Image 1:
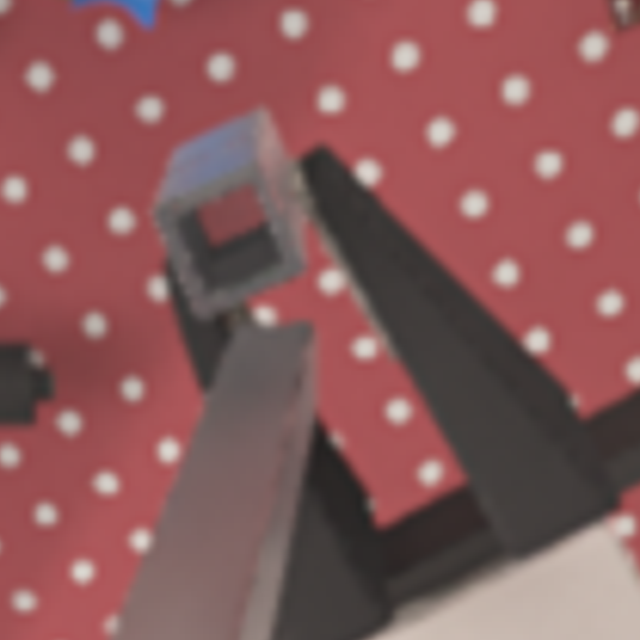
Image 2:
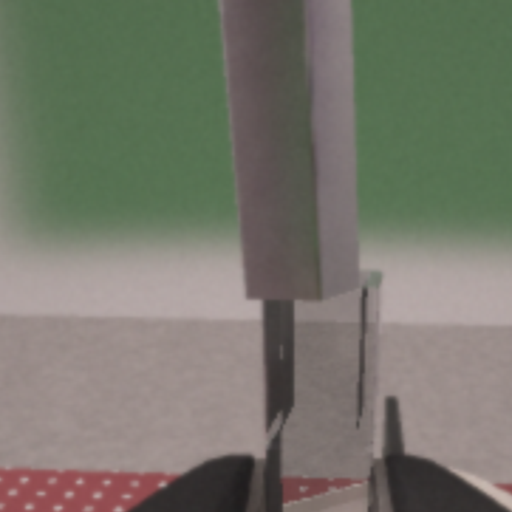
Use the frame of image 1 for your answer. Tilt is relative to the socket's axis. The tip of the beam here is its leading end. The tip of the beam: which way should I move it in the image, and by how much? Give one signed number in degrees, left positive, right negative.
4°
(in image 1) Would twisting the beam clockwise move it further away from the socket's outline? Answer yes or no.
Yes
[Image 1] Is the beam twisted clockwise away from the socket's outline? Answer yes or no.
Yes
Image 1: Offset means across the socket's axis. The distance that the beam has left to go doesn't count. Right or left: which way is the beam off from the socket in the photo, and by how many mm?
Right, 6 mm
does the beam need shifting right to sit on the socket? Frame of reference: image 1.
no
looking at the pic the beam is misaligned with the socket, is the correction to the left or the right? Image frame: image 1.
to the left
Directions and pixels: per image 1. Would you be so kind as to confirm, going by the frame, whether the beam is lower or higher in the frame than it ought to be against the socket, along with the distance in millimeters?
Lower, 15 mm
